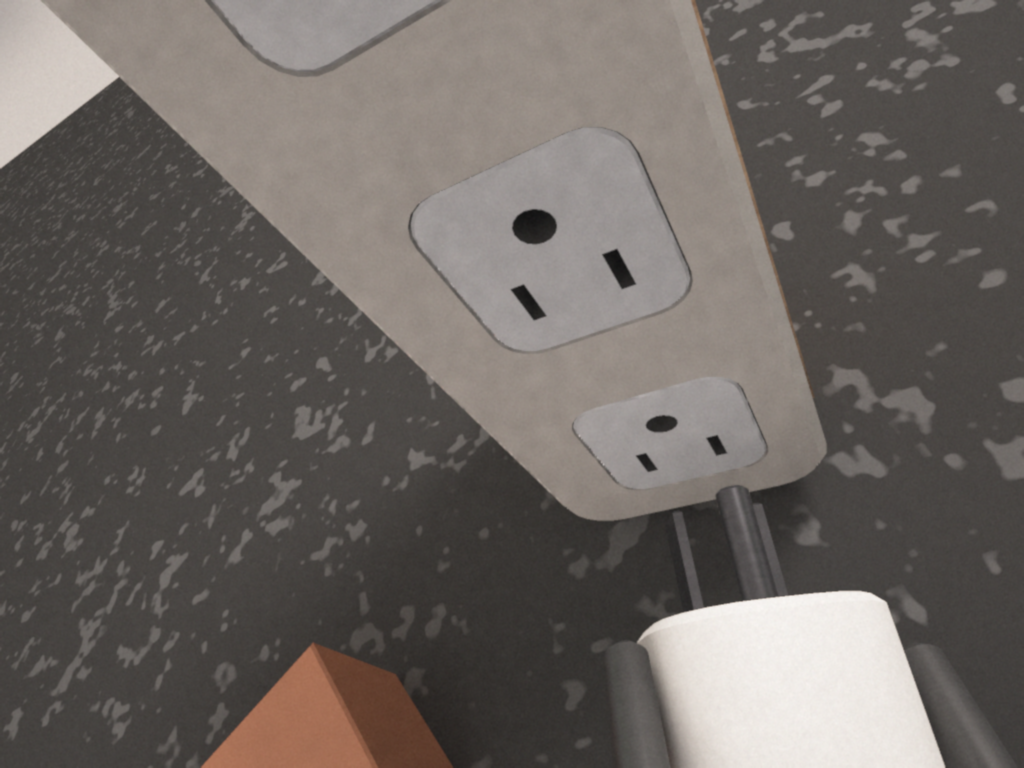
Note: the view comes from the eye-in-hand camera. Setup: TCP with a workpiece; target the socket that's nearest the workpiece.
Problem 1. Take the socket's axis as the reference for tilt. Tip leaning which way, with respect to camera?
Toward the camera.
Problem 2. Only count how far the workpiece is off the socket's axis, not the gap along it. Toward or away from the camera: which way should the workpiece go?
Away from the camera
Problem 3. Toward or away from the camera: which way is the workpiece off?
Toward the camera
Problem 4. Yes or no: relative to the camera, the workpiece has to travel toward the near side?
No
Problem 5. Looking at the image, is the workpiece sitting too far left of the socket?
No
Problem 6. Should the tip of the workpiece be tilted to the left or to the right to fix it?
The tip should be tilted to the right.
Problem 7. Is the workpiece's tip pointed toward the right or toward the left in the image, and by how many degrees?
Toward the left, 3°
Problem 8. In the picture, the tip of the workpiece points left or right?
left
